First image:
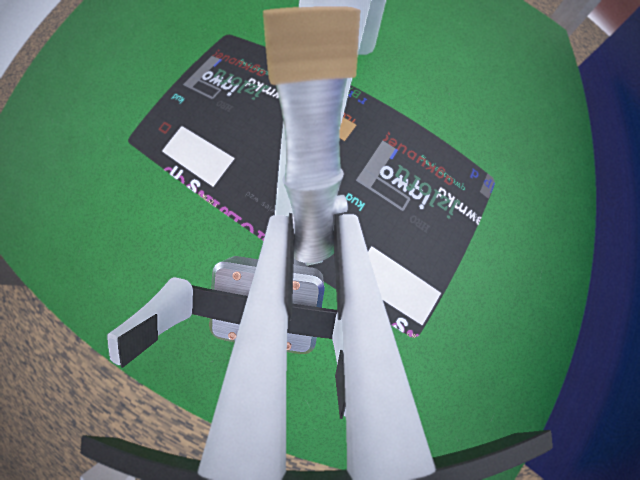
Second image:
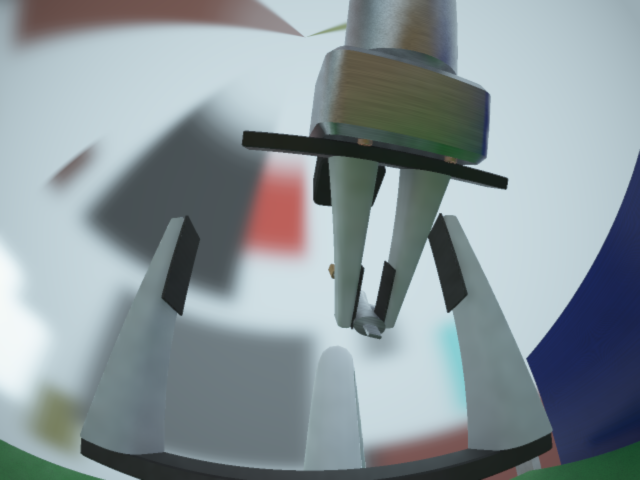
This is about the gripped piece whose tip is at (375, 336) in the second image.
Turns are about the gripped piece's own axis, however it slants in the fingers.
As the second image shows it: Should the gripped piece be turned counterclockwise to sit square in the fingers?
Yes
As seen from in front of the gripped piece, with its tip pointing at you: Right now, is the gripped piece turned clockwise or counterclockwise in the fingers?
Clockwise
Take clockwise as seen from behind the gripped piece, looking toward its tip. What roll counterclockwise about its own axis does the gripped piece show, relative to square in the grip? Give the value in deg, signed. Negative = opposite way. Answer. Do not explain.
14
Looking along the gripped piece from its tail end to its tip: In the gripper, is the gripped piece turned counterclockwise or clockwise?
Counterclockwise
